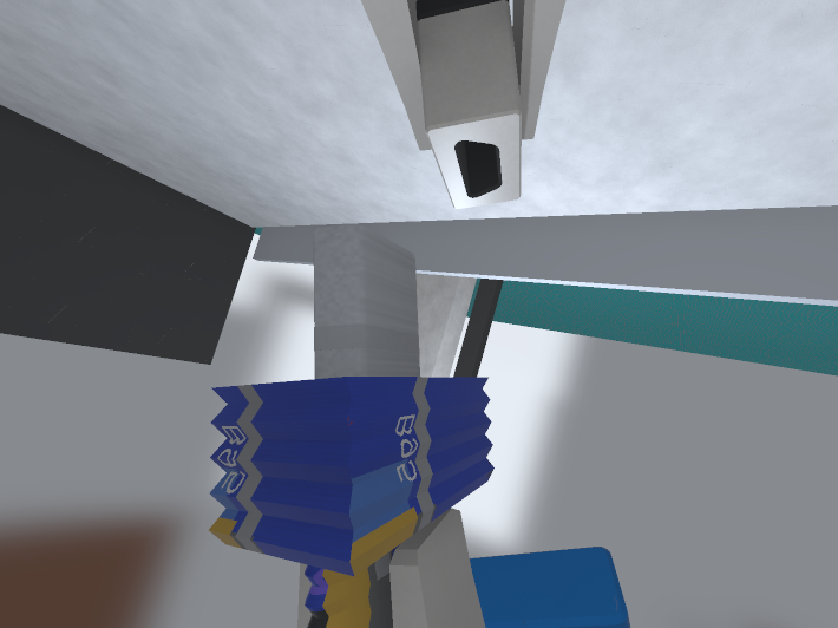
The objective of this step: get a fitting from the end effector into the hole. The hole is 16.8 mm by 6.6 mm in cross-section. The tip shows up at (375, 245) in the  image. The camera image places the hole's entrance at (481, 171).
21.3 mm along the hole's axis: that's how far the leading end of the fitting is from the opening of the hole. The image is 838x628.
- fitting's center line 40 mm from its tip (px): (384, 558)
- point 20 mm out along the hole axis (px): (490, 271)
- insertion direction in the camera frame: [-0.09, -0.99, 0.09]
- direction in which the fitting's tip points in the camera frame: [-0.06, -0.99, 0.10]
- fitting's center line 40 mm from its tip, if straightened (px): (396, 557)
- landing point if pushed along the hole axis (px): (366, 100)
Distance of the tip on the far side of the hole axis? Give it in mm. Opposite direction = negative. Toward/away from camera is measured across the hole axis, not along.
-17
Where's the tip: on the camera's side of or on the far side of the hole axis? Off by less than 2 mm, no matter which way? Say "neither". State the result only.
camera's side
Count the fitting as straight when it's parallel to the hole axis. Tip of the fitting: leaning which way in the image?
Right
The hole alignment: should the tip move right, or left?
right
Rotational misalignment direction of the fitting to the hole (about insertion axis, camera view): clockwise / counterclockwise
counterclockwise
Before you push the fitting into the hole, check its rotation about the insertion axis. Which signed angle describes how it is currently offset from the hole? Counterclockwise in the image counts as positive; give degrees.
+18°
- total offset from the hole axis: 24 mm
